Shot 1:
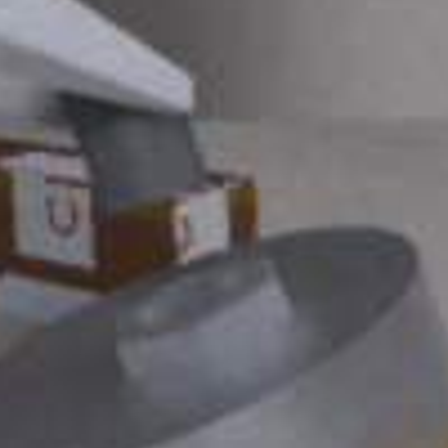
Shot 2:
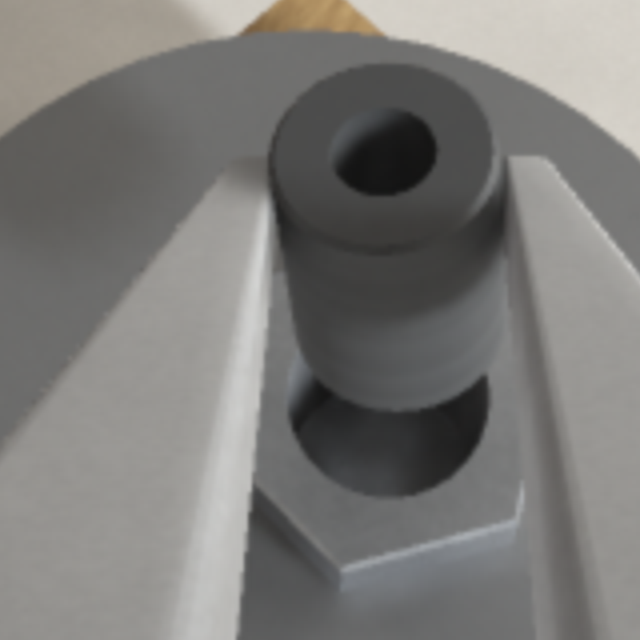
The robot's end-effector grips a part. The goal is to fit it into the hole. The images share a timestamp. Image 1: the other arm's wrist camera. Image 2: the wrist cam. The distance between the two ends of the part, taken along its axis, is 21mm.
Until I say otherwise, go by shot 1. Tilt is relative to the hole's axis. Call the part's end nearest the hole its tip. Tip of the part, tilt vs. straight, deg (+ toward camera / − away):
11°
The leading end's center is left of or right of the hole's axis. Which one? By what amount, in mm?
right, 1 mm
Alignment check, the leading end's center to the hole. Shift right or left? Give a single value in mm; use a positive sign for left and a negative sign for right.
1
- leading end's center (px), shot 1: (156, 198)
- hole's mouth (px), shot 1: (192, 297)
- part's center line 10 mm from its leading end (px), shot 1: (133, 132)
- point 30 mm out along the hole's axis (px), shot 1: (111, 109)
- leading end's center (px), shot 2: (400, 313)
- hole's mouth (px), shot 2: (388, 395)
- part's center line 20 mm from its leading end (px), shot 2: (384, 157)
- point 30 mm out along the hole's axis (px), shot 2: (404, 248)
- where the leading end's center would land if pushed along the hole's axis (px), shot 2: (392, 385)
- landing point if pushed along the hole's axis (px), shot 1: (197, 295)
